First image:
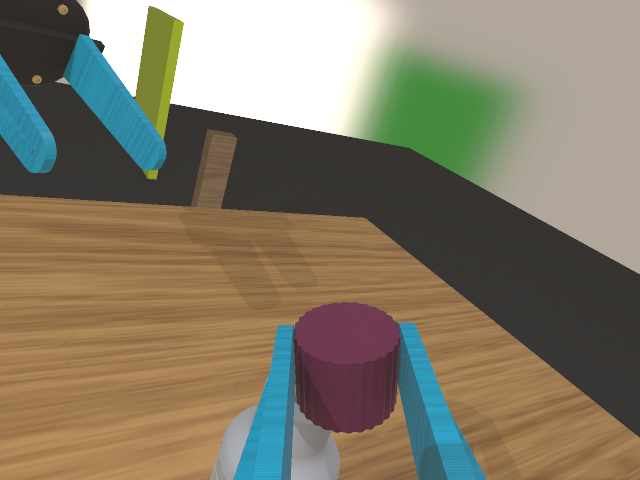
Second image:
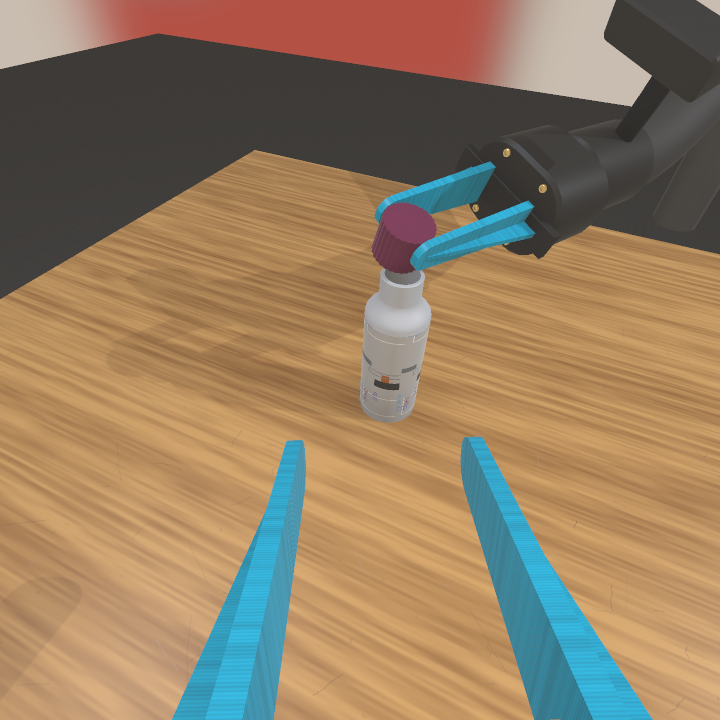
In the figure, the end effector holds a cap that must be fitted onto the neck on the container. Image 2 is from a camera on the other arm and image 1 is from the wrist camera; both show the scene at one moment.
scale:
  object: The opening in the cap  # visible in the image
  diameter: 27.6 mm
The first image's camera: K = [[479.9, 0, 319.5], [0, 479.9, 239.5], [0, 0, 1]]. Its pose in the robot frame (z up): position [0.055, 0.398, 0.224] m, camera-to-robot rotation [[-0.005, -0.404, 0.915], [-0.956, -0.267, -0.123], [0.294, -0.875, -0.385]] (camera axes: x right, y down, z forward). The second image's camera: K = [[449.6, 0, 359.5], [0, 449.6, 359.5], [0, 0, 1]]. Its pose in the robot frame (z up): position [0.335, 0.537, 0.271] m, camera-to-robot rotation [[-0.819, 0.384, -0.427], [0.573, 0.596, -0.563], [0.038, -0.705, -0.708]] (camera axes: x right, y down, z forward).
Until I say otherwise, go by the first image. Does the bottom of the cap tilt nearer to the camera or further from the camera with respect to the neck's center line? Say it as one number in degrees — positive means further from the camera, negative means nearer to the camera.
5

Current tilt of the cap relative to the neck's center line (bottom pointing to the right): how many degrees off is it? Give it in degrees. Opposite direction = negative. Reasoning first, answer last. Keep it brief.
Bottom at [346, 394]
20 mm back along its center line: [346, 343]
If it were straight, that would be at [366, 345]
The difference has a component of 19.7 px to the left
At about 3.33 px/mm, that's 19.7 / 3.33 = 5.9 mm
Its rear end leans asin(5.9 / 20) = 17° that way, so its bottom points to the right
Answer: 17

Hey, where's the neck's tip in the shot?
[304, 391]

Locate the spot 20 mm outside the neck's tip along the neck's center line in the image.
[322, 343]

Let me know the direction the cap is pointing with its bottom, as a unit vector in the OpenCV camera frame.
[0.02, 0.91, 0.41]

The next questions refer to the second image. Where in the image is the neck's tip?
[402, 274]

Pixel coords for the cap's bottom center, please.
[397, 253]

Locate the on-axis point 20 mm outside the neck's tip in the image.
[406, 244]

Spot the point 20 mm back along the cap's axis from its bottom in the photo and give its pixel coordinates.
[407, 229]

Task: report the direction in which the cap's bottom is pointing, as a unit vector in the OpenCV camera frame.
[-0.22, 0.49, 0.84]

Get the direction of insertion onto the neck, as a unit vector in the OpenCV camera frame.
[-0.04, 0.71, 0.71]

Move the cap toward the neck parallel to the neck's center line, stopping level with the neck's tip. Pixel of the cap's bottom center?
[396, 262]

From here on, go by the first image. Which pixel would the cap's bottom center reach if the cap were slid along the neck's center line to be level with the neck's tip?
[339, 409]

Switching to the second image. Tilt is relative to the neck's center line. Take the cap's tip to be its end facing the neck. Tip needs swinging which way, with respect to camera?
Toward the camera.

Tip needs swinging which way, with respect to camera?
Toward the camera.

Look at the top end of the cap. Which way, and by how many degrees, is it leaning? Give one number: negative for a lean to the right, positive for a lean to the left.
-12°

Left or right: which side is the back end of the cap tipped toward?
Right
